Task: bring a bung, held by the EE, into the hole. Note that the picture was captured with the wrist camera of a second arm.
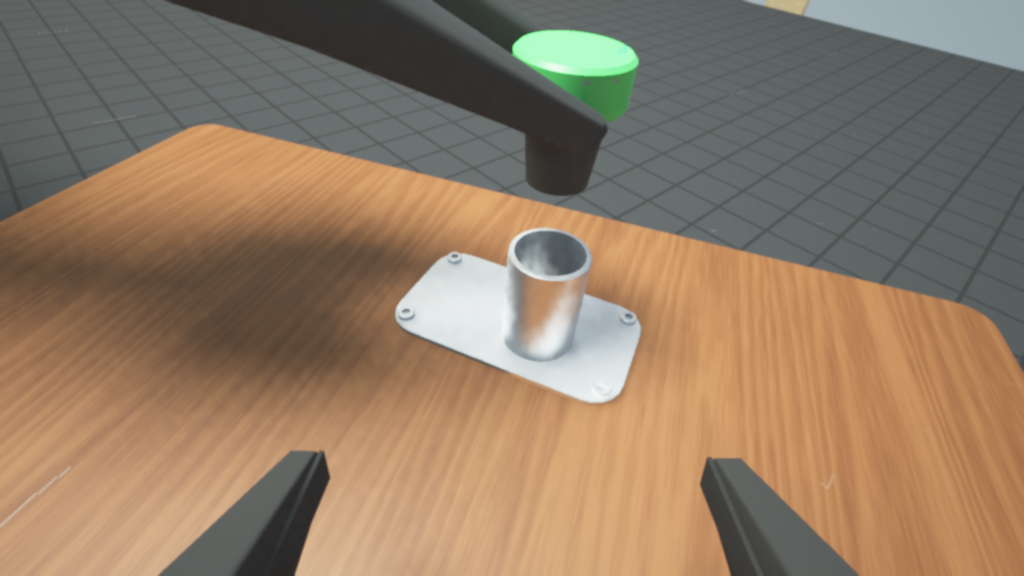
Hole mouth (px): (550, 252)
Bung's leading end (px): (556, 179)
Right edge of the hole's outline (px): (586, 257)
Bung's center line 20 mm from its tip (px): (568, 102)
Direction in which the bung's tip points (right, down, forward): [-0.07, 0.74, 0.67]
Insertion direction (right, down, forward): [-0.07, 0.74, 0.67]

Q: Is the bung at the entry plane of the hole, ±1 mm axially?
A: No
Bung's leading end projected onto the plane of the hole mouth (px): (547, 240)
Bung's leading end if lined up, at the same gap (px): (560, 189)

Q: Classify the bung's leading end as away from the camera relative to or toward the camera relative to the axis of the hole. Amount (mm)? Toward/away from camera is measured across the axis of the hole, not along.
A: 5 mm away

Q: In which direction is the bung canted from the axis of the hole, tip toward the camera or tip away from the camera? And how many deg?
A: 0 degrees
